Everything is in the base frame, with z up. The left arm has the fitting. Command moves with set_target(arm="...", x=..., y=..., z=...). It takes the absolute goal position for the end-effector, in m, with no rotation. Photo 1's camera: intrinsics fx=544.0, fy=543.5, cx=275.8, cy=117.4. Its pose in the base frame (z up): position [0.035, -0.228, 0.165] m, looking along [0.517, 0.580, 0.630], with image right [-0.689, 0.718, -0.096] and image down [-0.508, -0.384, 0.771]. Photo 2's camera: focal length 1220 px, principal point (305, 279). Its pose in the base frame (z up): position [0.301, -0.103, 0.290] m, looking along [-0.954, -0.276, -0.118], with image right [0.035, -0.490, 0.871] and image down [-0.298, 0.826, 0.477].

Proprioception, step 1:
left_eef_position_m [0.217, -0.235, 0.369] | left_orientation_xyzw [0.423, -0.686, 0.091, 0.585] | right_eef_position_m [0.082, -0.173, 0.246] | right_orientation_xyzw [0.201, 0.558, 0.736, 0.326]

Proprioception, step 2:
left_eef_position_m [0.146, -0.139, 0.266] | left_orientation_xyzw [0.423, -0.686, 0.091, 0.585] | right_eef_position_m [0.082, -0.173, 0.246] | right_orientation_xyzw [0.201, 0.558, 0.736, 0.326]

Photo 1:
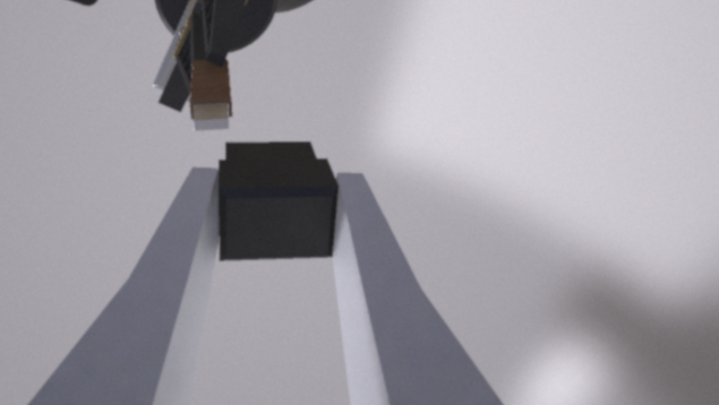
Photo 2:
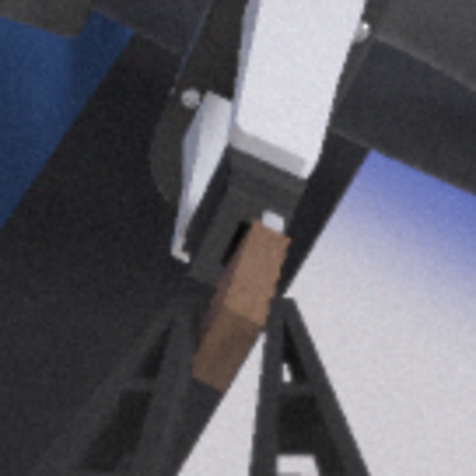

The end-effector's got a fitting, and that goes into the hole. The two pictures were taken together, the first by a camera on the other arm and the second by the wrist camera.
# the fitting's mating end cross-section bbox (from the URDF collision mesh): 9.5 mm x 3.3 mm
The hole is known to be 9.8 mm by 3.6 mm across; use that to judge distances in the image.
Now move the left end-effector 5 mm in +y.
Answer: set_target(arm="left", x=0.146, y=-0.134, z=0.266)
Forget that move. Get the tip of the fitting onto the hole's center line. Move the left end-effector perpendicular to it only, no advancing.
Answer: set_target(arm="left", x=0.138, y=-0.129, z=0.266)
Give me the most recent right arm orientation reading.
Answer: [0.201, 0.558, 0.736, 0.326]
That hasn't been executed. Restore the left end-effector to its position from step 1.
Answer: set_target(arm="left", x=0.217, y=-0.235, z=0.369)
